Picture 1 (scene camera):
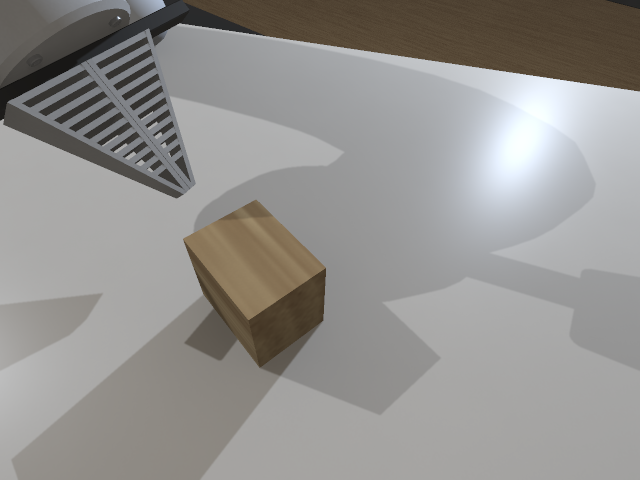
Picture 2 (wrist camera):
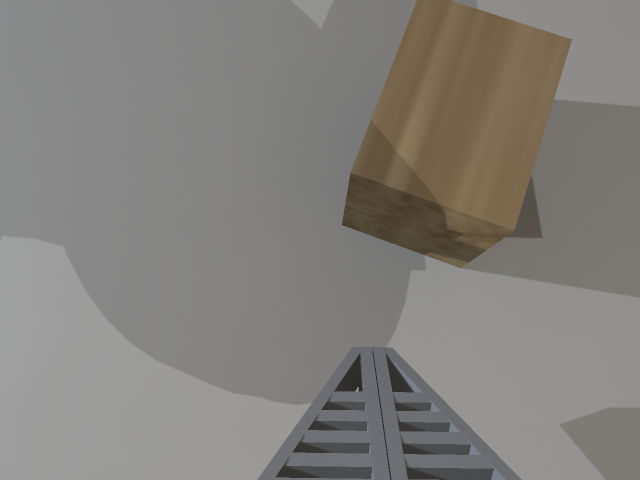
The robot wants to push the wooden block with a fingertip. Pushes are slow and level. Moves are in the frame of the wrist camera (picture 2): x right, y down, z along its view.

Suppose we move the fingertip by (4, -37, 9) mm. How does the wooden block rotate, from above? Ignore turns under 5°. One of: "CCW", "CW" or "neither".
CW

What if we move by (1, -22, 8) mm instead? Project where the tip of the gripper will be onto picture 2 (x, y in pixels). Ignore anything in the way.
(370, 246)
